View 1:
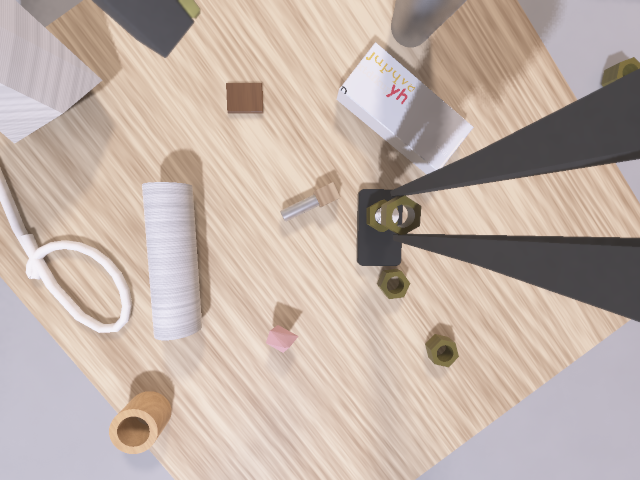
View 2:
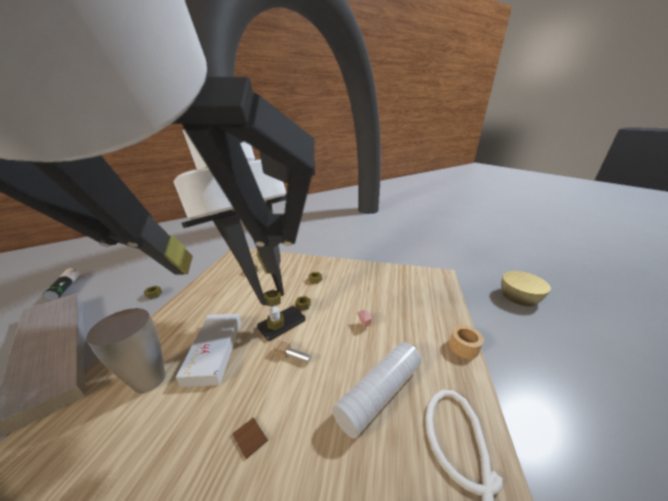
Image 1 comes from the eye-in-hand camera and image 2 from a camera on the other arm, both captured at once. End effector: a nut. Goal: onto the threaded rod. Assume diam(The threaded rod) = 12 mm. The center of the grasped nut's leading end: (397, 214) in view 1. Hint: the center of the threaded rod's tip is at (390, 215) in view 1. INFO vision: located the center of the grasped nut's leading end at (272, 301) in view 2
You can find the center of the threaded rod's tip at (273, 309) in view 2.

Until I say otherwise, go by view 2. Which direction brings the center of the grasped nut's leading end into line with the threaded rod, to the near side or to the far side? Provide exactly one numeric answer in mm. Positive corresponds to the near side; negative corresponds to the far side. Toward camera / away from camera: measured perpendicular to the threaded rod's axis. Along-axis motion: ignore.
0
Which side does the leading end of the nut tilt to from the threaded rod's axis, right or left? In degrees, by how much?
Left, 5°
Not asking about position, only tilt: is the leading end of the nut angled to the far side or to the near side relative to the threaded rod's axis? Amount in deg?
Near side, 2°
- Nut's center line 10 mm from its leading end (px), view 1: (403, 215)
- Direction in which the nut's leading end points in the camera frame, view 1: [-0.05, -0.15, 0.99]
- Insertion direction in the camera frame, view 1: [-0.05, -0.06, 1.00]
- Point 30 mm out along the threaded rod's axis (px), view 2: (270, 289)
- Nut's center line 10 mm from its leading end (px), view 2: (272, 294)
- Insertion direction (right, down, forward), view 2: [0.01, 0.87, 0.49]
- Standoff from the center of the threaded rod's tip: 12 mm
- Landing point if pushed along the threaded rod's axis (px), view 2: (273, 309)
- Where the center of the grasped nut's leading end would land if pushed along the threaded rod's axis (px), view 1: (390, 215)
